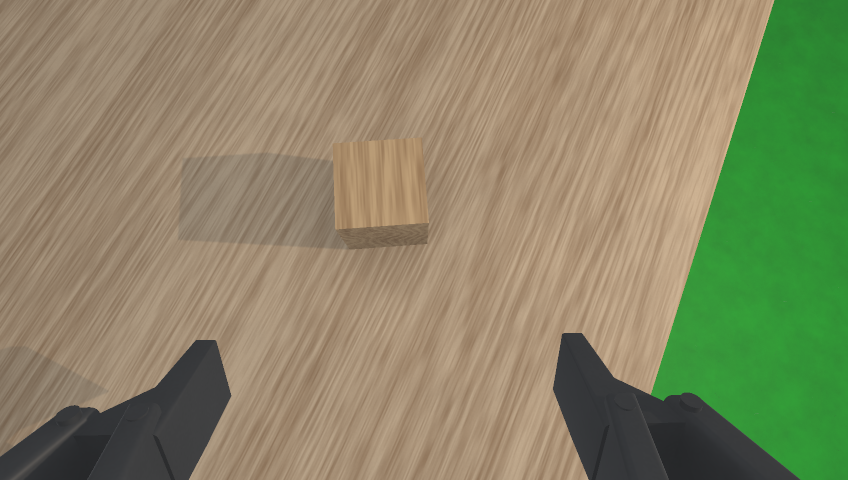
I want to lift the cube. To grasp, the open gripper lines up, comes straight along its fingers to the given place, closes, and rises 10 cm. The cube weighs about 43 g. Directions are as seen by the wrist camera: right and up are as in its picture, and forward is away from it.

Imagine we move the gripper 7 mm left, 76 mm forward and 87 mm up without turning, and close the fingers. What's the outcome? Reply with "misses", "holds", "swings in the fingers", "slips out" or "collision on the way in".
holds

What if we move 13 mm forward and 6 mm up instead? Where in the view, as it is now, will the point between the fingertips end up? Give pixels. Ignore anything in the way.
[396, 336]

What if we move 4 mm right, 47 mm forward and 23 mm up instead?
[409, 276]

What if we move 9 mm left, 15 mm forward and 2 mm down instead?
[368, 357]

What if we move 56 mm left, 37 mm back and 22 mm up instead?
[109, 311]
